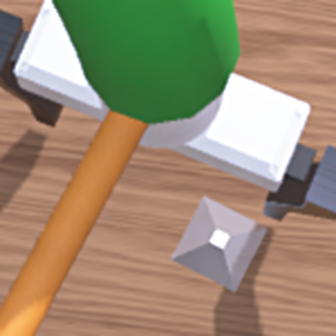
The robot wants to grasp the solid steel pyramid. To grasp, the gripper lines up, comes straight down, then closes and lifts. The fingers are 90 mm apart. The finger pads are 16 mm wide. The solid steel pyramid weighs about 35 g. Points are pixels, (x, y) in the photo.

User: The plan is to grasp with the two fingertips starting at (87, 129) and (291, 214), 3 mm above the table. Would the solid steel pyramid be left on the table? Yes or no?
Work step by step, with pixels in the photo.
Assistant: Way in: clear.
Between the pads: nothing. They close 1 mm short of it.
Answer: Yes
